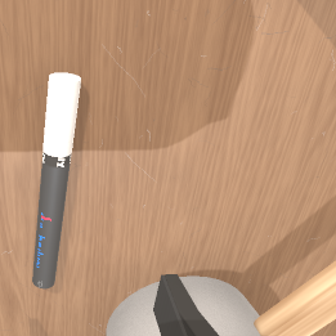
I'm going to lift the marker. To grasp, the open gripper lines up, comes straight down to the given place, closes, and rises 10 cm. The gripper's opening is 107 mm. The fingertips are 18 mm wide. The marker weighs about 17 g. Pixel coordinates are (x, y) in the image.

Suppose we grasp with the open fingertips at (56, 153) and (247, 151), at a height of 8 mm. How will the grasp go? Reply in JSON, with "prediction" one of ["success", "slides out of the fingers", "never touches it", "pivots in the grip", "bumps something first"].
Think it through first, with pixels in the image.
Way in: a finger hits the marker at (57, 156).
Answer: {"prediction": "bumps something first"}
